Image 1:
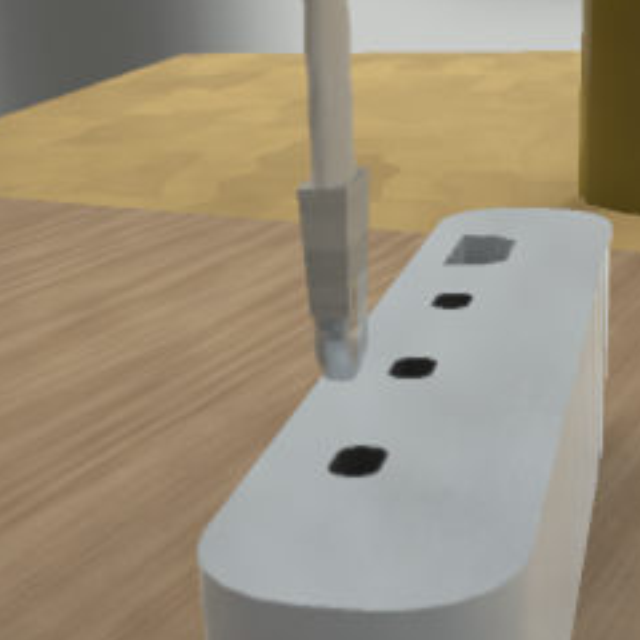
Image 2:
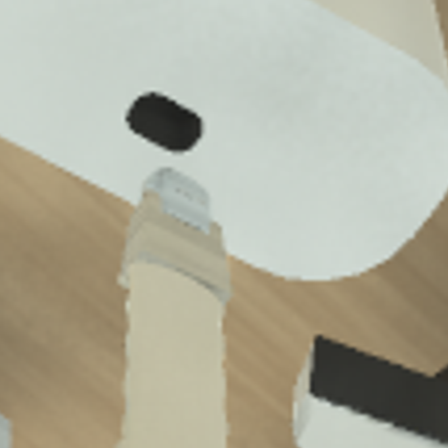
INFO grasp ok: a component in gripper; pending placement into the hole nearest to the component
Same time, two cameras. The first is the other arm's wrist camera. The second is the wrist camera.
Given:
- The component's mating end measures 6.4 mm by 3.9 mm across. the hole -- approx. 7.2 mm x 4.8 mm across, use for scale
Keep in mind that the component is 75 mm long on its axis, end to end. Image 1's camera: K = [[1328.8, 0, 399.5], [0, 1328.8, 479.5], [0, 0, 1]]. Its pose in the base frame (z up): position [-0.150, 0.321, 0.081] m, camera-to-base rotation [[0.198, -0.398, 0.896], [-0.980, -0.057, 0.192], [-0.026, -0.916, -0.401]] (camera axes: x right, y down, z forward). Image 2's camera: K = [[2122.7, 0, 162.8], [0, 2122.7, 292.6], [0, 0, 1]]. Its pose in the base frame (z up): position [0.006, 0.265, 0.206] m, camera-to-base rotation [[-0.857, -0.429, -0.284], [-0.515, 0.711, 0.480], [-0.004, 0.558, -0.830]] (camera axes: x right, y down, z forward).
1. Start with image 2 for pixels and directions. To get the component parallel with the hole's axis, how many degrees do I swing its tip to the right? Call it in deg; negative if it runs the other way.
0
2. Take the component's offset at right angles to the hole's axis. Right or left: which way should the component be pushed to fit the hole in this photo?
It should be pushed to the left.
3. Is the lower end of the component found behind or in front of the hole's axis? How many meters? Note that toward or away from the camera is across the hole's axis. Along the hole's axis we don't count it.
Behind, 0.0013 m
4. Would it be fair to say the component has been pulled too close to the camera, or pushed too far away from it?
pushed
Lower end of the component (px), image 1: [342, 372]
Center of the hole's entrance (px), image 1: [358, 460]
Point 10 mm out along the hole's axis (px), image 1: [353, 354]
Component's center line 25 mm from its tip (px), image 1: [329, 72]
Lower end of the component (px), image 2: [175, 185]
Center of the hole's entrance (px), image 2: [165, 123]
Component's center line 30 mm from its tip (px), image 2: [176, 385]
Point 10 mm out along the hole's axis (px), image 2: [164, 178]
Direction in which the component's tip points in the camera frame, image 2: [0.00, -0.56, 0.83]
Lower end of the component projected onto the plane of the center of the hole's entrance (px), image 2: [175, 135]
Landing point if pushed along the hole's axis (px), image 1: [347, 467]
